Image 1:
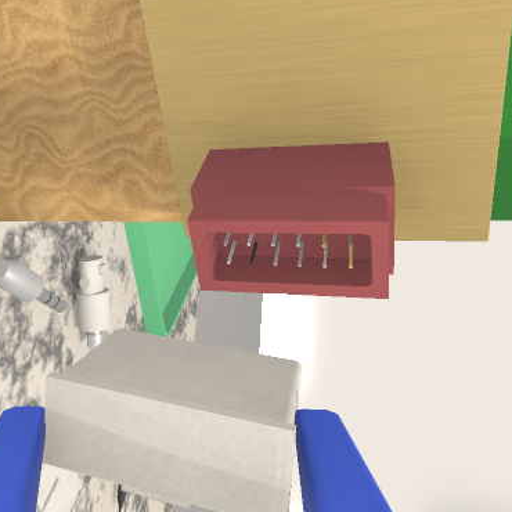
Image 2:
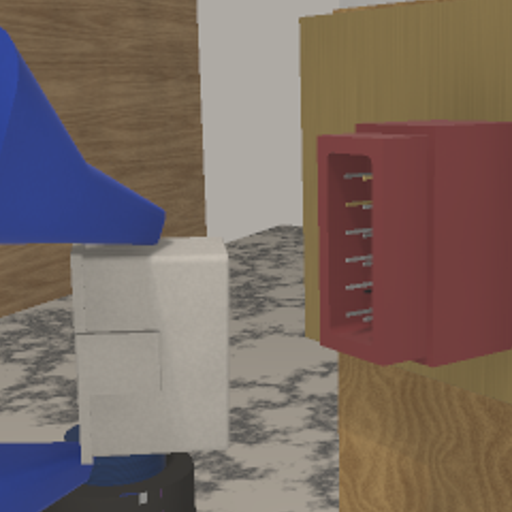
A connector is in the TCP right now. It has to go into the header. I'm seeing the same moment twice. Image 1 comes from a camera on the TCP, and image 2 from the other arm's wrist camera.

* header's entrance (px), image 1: (285, 259)
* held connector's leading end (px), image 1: (201, 377)
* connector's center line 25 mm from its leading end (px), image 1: (163, 440)
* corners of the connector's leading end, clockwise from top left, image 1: (116, 327), (302, 361), (296, 433), (112, 392)
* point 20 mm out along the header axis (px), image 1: (276, 316)
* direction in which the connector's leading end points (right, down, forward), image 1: [0.30, -0.05, 0.95]
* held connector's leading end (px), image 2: (225, 343)
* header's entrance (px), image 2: (349, 249)
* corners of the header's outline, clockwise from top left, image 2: (326, 152), (371, 155), (372, 346), (329, 333)
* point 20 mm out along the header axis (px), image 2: (270, 259)
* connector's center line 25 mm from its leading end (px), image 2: (92, 348)
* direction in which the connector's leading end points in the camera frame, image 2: [0.98, -0.03, 0.17]
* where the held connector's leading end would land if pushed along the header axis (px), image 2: (364, 317)
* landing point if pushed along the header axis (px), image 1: (231, 273)
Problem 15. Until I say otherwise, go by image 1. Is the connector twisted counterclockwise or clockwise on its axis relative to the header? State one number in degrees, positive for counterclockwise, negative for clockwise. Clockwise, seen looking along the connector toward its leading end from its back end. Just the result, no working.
-7
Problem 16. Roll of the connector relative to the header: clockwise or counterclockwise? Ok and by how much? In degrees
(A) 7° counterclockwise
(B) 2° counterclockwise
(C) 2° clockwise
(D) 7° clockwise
D
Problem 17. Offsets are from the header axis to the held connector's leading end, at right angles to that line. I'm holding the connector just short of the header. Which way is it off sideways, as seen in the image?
Left.
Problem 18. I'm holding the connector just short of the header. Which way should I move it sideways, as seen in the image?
Right.
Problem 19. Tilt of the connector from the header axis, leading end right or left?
right
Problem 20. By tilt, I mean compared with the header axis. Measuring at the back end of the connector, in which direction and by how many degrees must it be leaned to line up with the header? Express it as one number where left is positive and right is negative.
-5°
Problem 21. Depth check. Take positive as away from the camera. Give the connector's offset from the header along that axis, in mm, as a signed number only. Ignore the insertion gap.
+8.6
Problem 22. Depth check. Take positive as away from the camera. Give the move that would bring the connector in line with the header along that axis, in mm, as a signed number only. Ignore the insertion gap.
-8.6
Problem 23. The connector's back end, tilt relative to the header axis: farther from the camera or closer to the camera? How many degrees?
closer, 26°
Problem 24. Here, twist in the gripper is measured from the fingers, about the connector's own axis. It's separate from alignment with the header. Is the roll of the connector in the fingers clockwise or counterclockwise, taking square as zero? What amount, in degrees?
clockwise, 4°
